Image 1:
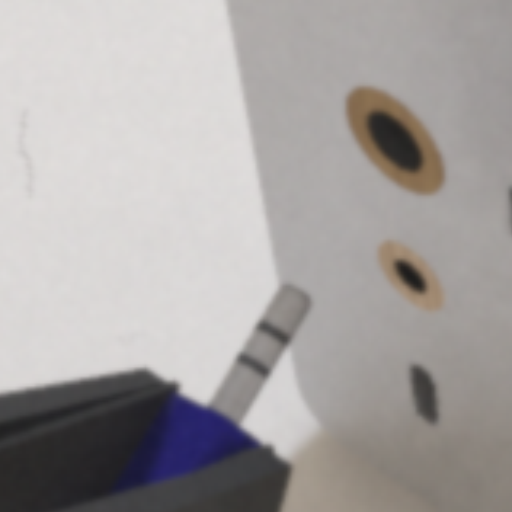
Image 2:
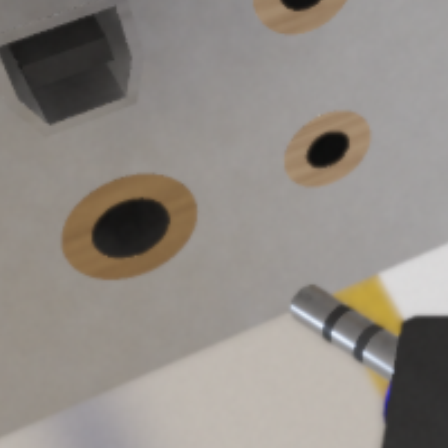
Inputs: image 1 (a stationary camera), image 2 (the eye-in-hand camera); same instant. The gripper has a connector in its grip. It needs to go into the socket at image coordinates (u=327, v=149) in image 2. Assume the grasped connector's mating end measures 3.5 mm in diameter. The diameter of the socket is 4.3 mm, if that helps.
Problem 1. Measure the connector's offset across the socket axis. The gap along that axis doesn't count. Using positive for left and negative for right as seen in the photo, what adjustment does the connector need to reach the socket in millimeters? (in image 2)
-9.0 mm
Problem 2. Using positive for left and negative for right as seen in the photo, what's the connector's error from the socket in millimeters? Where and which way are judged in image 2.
+9.0 mm
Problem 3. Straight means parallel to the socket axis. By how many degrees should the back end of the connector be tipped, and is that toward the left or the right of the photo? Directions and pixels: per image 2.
22°, toward the left.
